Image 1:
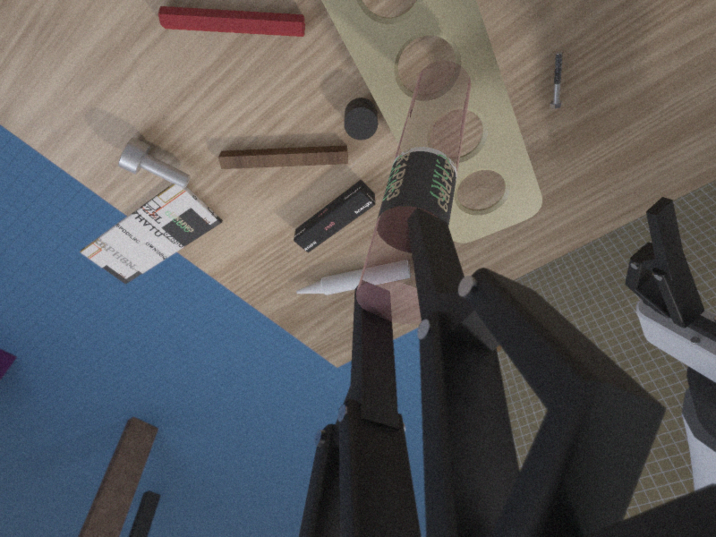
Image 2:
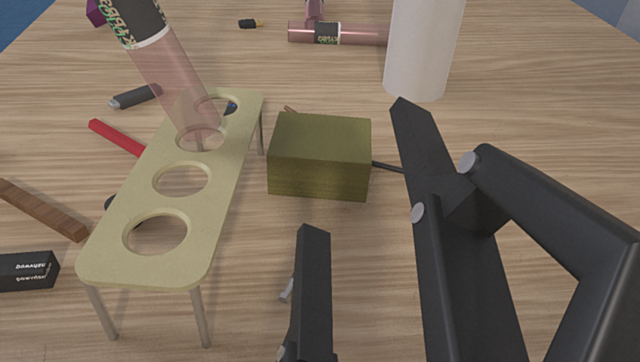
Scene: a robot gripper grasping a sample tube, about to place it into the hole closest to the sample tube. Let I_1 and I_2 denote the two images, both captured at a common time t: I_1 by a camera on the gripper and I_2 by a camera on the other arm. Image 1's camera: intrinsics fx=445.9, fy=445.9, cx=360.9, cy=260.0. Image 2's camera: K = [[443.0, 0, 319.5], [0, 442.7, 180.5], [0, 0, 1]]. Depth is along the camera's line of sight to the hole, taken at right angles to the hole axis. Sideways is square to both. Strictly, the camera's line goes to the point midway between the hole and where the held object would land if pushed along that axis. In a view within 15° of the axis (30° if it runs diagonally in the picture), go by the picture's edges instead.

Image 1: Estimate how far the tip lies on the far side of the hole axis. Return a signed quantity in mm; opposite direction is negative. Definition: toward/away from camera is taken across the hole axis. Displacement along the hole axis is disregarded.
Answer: 6.7
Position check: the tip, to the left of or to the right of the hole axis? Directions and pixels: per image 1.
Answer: Right
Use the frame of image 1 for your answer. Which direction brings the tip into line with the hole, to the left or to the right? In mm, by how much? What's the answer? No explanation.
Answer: 4.0 mm left
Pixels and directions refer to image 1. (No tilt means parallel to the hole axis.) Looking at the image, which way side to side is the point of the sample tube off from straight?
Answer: Right
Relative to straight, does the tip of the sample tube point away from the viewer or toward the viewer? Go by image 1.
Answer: toward
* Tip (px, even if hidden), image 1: [443, 85]
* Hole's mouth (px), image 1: [427, 67]
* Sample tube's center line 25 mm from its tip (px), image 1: [436, 118]
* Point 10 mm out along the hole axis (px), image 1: [430, 74]
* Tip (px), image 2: [202, 128]
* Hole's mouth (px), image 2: [201, 137]
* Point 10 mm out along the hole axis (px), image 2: [199, 123]
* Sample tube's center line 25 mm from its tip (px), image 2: [181, 93]
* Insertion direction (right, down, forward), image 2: [-0.04, 0.77, 0.64]
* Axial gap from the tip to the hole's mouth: 11.1 mm
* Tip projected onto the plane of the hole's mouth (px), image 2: [204, 144]
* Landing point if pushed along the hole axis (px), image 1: [440, 76]
